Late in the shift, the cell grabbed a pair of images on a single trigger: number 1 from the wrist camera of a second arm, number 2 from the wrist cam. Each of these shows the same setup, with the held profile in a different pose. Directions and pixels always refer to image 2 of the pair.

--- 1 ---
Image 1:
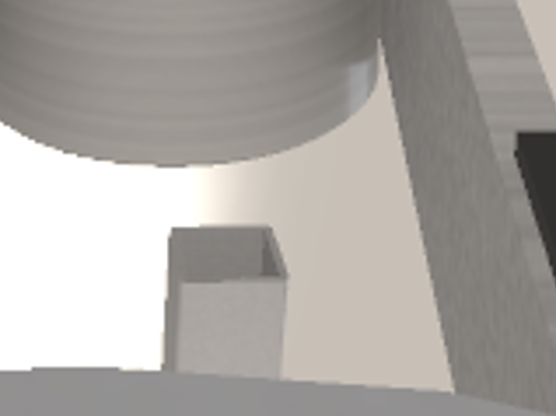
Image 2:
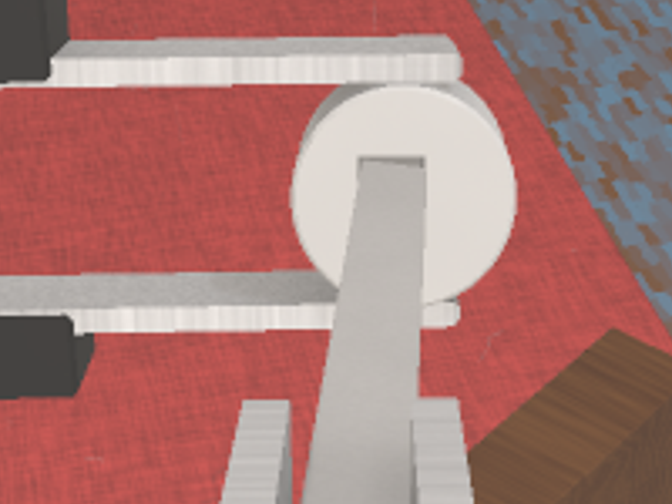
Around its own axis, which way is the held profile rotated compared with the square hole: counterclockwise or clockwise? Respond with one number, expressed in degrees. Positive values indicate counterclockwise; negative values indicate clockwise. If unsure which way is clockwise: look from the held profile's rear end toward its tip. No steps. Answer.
-7
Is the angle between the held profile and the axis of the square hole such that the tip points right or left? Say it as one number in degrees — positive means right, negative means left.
2
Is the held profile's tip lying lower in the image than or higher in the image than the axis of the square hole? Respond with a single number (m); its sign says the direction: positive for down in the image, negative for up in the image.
-0.0031
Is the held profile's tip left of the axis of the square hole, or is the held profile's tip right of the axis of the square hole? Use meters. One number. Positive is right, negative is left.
-0.0001
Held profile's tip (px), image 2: (390, 196)
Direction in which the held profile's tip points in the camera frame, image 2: [0.04, -0.45, 0.89]

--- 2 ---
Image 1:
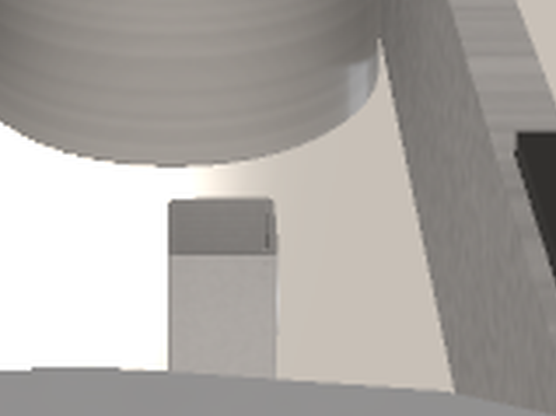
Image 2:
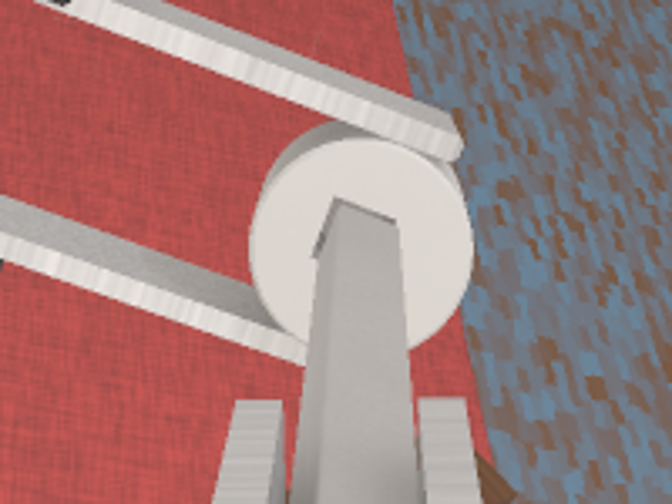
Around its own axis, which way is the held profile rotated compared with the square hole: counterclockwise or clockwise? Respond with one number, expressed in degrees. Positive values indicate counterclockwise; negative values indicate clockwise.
0
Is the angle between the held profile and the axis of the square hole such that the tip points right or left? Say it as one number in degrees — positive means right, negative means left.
0
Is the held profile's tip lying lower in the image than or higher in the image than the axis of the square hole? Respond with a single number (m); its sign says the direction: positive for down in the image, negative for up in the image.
-0.0024
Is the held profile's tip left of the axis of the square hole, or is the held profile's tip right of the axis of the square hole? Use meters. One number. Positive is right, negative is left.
0.0009
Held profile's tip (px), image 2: (358, 245)
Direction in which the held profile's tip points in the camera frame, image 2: [0.00, -0.39, 0.92]

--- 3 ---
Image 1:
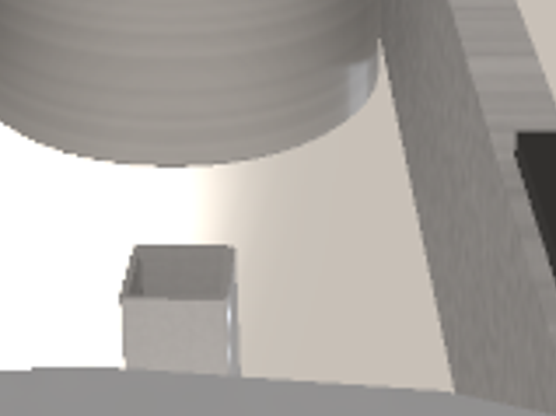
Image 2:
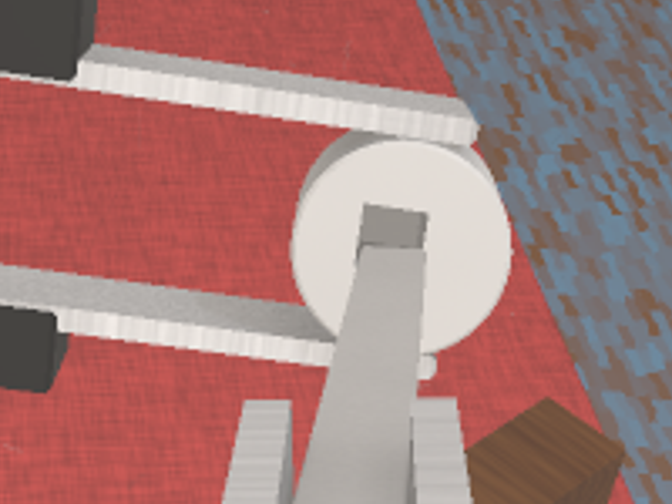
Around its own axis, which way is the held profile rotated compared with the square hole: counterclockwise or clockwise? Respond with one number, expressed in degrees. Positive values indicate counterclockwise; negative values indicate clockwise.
6
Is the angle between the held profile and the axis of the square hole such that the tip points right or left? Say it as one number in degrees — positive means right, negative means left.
3
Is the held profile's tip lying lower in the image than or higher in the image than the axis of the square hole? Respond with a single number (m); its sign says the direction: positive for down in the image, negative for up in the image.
0.0015
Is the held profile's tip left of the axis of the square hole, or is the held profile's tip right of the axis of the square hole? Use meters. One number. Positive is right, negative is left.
0.0000
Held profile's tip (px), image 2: (392, 279)
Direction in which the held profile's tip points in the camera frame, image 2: [0.04, -0.34, 0.94]

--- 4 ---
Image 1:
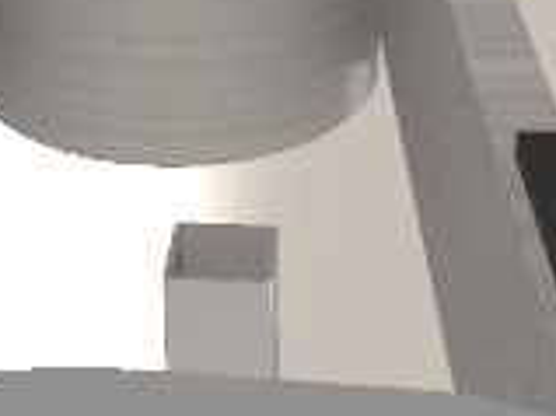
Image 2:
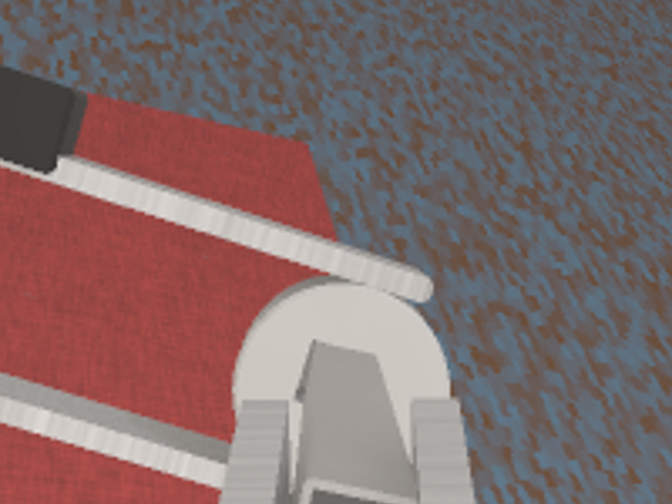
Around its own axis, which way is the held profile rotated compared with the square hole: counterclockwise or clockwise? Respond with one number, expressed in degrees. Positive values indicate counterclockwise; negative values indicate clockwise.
6
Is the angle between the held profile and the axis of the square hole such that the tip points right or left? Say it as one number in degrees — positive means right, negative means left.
1
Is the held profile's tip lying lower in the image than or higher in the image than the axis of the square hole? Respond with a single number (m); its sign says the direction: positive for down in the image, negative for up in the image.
-0.0024
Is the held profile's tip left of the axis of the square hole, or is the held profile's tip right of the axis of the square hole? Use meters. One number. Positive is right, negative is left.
0.0008
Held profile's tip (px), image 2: (340, 379)
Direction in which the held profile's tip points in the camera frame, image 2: [-0.03, -0.19, 0.98]

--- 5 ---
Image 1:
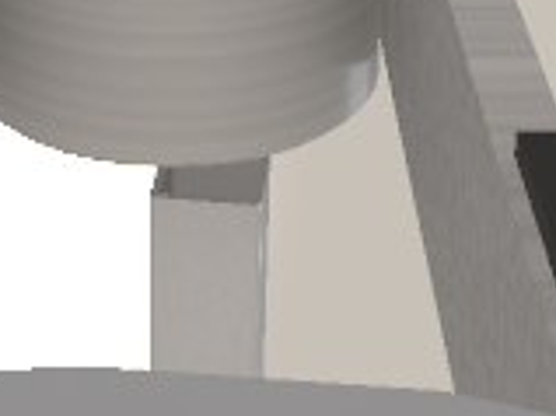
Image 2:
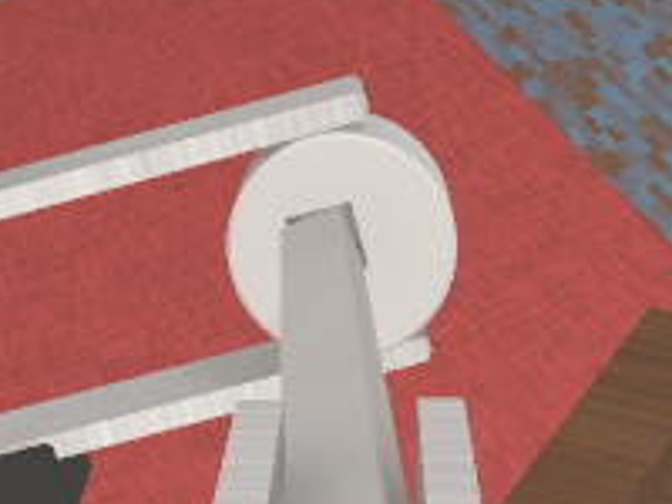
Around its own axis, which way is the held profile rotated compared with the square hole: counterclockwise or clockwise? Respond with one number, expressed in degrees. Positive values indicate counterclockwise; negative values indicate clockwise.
7
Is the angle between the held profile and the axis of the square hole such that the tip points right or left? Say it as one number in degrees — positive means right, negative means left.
-3
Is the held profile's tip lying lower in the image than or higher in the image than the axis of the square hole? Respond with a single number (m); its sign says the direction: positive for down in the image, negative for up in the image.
-0.0015
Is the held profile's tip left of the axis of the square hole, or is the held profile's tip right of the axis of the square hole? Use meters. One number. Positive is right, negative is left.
-0.0006
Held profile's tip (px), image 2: (321, 247)
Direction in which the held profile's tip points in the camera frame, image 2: [-0.05, -0.38, 0.92]

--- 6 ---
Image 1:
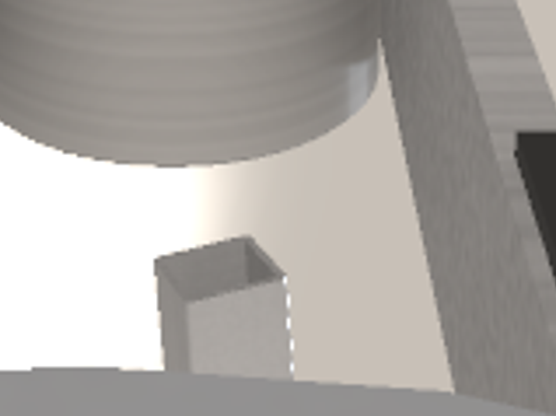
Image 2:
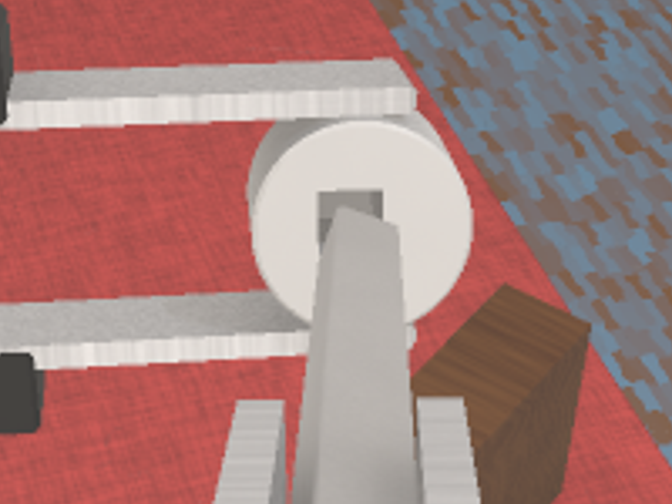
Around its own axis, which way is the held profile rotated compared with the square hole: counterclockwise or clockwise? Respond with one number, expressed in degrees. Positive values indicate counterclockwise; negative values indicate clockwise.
-20
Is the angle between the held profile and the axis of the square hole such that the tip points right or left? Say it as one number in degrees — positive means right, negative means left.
4
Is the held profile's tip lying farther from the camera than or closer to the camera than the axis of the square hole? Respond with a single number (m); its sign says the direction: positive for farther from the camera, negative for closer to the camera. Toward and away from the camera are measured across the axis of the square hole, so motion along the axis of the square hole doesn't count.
-0.0023
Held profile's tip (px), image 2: (358, 245)
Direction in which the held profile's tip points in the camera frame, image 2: [0.00, -0.39, 0.92]
